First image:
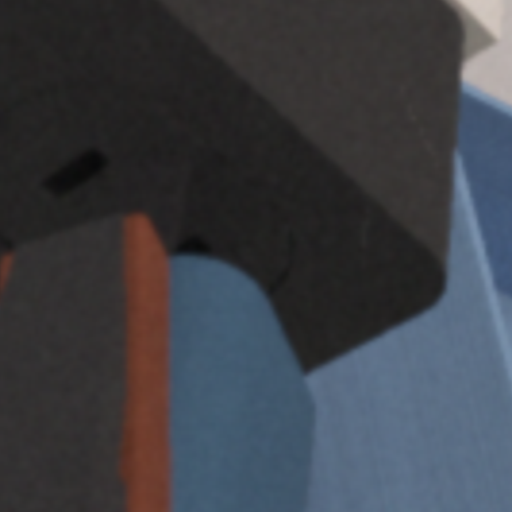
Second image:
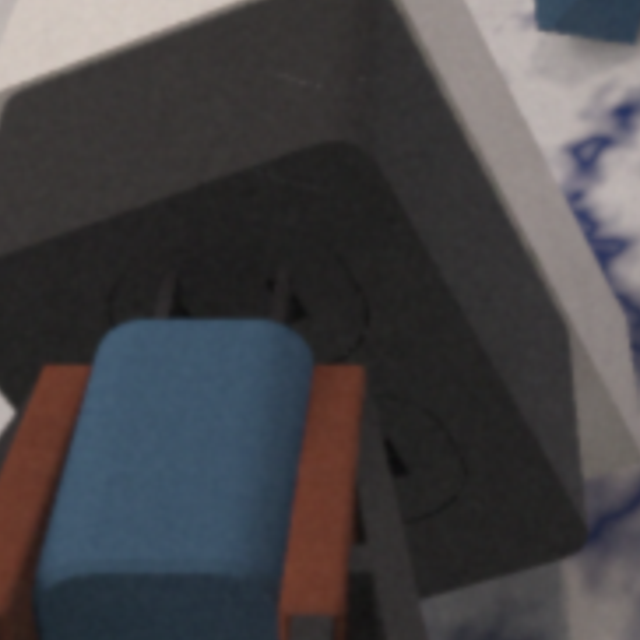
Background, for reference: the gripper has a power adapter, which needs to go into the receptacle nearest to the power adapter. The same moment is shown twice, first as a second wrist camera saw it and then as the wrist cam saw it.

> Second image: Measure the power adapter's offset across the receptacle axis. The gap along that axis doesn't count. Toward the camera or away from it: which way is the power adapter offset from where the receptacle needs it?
Toward
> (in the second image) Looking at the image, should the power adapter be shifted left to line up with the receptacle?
No
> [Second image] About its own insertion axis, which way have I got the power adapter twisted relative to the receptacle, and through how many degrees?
Clockwise, through 23 degrees.
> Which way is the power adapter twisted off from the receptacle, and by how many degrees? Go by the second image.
Clockwise, 23°
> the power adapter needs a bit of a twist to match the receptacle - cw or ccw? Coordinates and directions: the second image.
ccw
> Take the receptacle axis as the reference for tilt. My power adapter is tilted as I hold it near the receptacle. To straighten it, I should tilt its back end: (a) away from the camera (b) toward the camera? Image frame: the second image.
a
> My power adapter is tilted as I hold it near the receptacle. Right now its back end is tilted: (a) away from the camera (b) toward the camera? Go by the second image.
b
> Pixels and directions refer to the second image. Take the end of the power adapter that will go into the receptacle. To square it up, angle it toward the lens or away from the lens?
Toward the lens
